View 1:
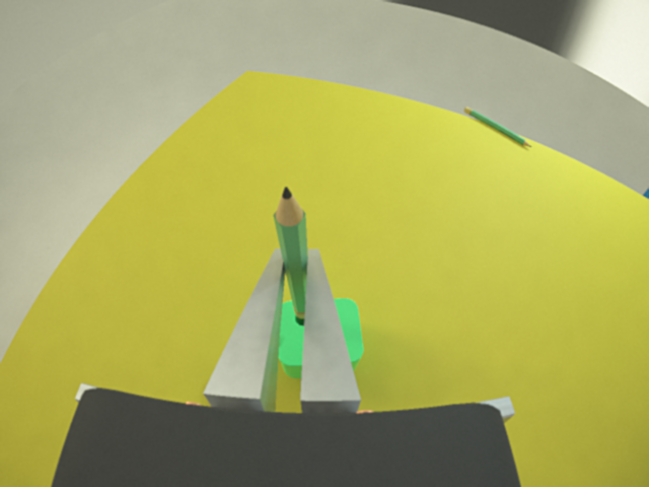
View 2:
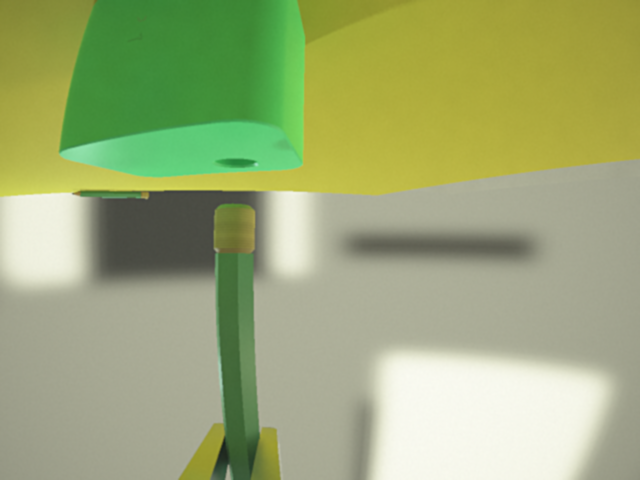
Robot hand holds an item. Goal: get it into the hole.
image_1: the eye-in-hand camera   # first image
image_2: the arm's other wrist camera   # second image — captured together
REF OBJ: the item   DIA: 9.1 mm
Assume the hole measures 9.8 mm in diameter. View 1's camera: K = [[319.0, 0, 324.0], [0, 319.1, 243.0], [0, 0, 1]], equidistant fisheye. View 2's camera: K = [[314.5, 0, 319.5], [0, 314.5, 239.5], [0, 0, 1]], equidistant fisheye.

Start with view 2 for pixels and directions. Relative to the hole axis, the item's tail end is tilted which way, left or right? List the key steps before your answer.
Leading end at (235, 206)
50 mm back along its center line: (240, 420)
If it were straight, that would be at (245, 408)
The difference has a component of 5.6 px left
At about 4.04 px/mm, that's 5.6 / 4.04 = 1.4 mm
Its tail end leans asin(1.4 / 50) = 2° that way, so its leading end points right
Answer: Left
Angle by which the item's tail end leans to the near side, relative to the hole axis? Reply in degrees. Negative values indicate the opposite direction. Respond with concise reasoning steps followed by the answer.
If it were straight, the item would be seen about 86° from end-on
It's seen about 80° from end-on
Its tail end leans 86 - 80 = 6° to the near side, so its leading end points to the far side
Answer: 6
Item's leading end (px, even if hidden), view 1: (302, 310)
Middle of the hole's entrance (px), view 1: (303, 317)
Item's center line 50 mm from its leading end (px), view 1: (297, 274)
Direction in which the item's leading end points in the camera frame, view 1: [-0.02, 0.48, 0.88]
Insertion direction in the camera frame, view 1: [-0.03, 0.58, 0.81]
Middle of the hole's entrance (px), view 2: (236, 163)
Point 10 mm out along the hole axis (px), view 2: (235, 207)
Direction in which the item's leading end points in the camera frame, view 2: [0.00, -1.00, 0.08]
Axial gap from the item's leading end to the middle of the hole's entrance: 9.8 mm
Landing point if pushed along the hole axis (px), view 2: (236, 163)
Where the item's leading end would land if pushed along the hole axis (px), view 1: (303, 317)
